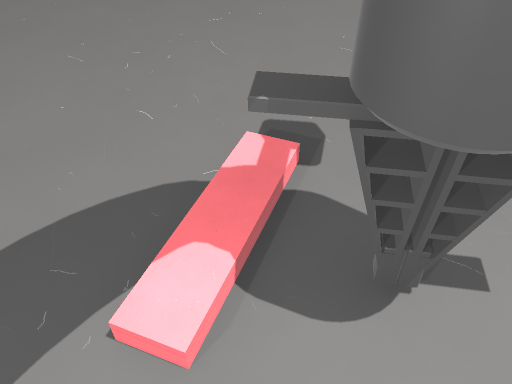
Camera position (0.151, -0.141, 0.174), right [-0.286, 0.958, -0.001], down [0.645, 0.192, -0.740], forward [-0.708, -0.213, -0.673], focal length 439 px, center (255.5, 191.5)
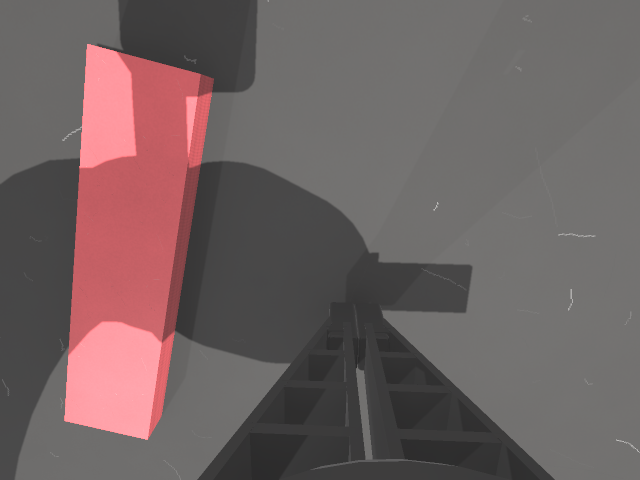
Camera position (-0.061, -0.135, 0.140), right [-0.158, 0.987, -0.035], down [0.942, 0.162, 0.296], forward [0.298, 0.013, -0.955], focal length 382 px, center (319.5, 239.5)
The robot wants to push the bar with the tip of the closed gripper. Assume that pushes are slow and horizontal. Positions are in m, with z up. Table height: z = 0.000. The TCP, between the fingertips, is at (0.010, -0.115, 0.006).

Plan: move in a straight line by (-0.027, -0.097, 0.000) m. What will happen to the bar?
It slides, and turns counterclockwise by about 30° (seen from above).

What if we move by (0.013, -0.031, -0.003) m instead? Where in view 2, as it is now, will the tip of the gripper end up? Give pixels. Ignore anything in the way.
(274, 329)
